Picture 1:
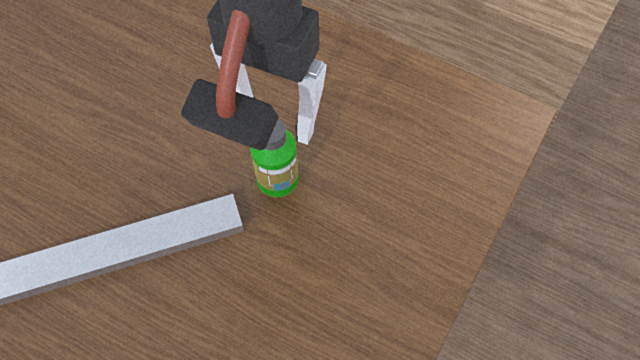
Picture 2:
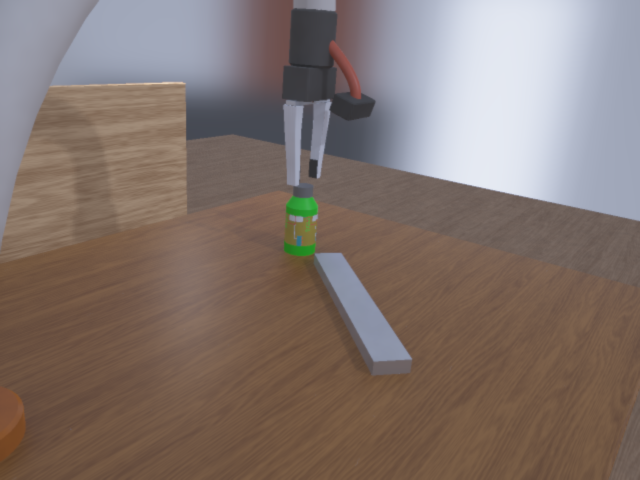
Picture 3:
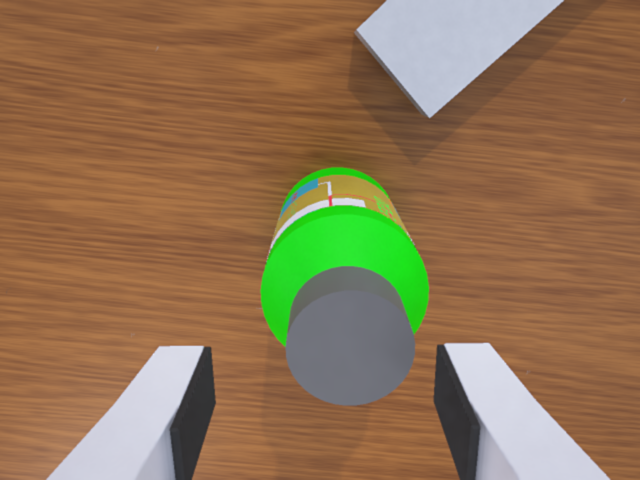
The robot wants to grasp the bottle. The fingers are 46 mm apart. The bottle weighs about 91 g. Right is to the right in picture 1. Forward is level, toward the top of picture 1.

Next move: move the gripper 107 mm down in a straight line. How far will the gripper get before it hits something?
About 27 mm
